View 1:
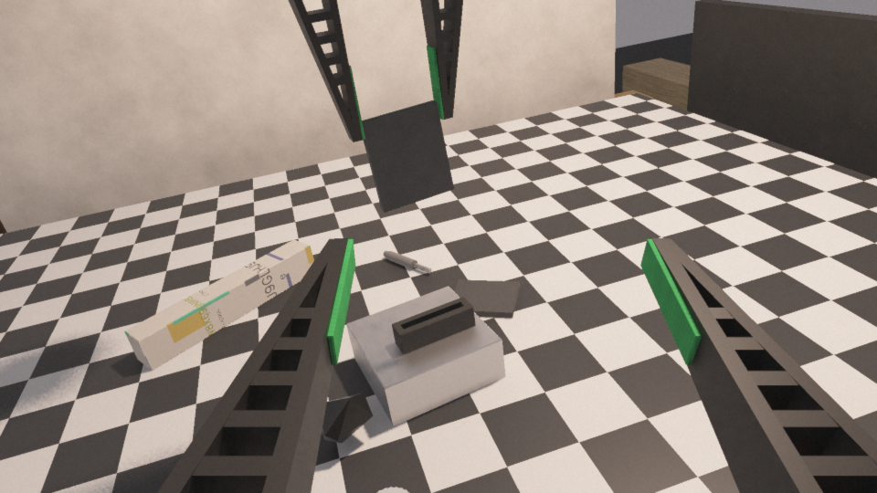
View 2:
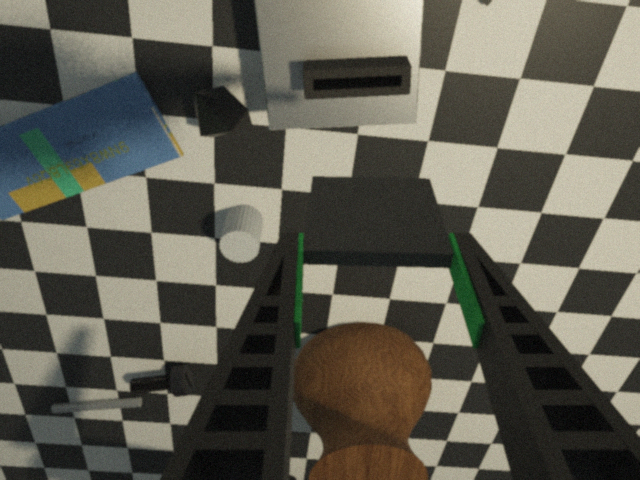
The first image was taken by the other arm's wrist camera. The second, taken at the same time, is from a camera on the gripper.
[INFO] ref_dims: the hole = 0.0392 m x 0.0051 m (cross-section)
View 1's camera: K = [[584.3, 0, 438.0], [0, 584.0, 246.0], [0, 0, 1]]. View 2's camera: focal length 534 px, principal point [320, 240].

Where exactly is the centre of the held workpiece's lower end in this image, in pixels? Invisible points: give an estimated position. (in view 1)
[418, 199]
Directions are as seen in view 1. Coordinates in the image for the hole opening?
[432, 315]
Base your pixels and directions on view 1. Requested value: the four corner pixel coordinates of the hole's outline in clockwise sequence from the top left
[400, 324], [460, 301], [464, 305], [403, 329]
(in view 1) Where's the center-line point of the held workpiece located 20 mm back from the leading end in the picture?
[409, 162]
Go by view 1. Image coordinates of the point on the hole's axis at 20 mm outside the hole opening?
[428, 286]
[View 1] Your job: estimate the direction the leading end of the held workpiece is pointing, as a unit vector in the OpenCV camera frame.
[0.20, 0.88, 0.42]
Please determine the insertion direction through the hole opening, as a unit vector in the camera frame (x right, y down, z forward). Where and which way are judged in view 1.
[0.13, 0.87, 0.48]
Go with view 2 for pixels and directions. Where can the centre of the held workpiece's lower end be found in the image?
[370, 183]
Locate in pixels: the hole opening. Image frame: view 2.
[357, 82]
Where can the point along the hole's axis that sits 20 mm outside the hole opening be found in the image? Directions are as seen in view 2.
[360, 99]
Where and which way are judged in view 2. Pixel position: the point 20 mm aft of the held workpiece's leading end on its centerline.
[373, 211]
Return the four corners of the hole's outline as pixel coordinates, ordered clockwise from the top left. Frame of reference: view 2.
[312, 79], [402, 74], [401, 86], [313, 90]
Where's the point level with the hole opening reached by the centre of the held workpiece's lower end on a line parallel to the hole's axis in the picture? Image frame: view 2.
[357, 97]
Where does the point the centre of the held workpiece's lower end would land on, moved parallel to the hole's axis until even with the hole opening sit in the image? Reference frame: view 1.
[437, 321]
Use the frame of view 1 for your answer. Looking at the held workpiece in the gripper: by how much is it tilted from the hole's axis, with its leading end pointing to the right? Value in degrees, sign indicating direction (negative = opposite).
+3.7
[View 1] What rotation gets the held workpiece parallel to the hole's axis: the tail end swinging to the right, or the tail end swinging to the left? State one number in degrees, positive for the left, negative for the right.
-3.7
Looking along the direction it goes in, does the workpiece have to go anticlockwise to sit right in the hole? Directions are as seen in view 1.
Yes
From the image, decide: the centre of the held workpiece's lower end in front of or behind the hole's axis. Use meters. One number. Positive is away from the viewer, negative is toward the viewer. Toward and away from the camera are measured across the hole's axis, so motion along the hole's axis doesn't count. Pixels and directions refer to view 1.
-0.0064
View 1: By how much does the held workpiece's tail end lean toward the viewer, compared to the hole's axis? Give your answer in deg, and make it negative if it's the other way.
-3.7
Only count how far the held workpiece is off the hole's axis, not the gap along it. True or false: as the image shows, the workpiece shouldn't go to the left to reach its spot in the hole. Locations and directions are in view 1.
False
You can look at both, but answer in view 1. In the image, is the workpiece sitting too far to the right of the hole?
Yes
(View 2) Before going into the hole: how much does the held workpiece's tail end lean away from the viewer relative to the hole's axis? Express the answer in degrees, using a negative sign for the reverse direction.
-5.0
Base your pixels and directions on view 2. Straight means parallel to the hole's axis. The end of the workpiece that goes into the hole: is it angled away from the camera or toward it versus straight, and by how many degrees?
Away from the camera, 5.0°
